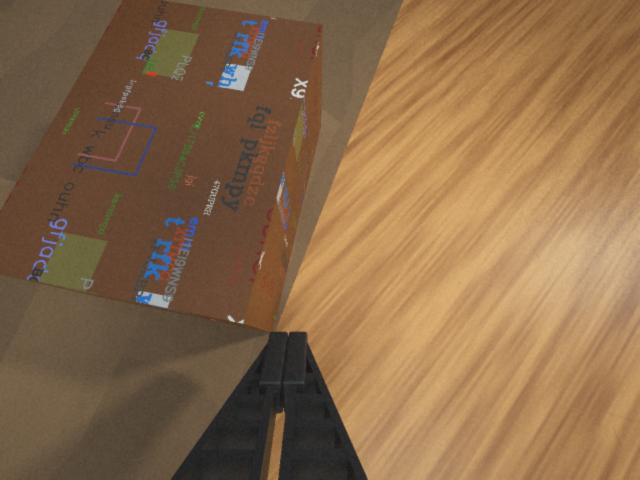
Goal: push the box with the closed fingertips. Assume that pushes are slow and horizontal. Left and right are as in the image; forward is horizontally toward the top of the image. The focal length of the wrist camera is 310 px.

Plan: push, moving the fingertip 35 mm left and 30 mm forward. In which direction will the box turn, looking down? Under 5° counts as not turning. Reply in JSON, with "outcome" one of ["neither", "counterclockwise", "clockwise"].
{"outcome": "clockwise"}

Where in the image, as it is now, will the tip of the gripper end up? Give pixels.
(201, 263)

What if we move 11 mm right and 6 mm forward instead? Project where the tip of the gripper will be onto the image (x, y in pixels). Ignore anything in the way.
(319, 327)

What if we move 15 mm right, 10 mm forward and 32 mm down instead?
(327, 323)
